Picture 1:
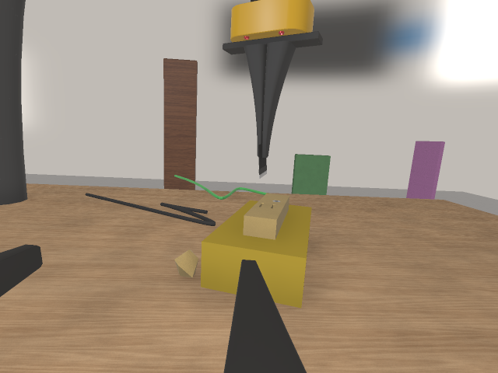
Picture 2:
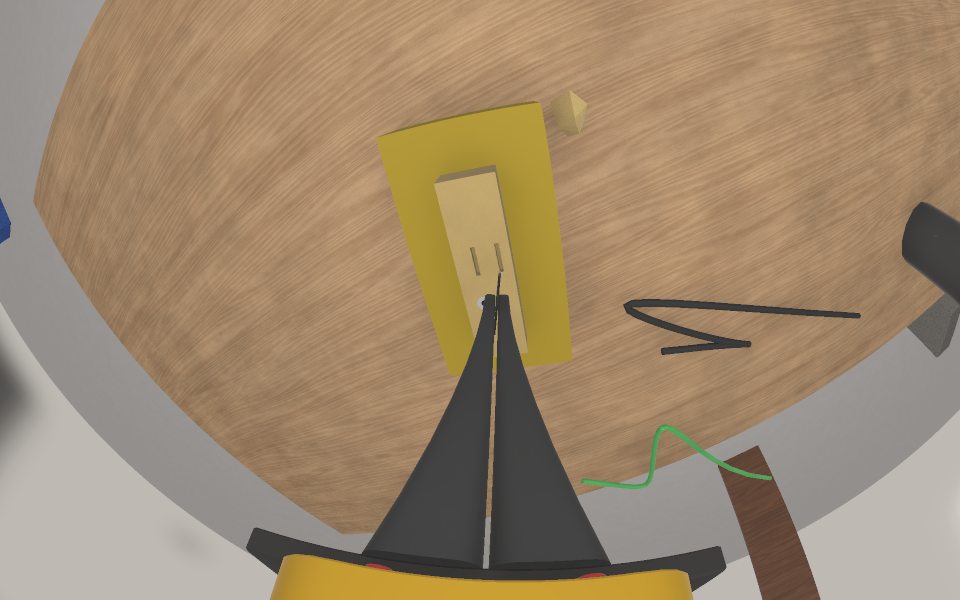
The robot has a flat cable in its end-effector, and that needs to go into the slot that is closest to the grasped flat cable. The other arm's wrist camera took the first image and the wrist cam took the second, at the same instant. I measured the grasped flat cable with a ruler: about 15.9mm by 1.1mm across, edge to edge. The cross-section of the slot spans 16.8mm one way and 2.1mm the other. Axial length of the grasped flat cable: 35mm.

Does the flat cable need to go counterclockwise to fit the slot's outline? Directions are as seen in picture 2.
Yes
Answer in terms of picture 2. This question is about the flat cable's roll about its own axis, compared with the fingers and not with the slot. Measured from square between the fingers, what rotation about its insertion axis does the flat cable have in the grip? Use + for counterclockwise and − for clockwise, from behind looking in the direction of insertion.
-4°
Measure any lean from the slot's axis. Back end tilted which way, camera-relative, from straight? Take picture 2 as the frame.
Toward the camera.
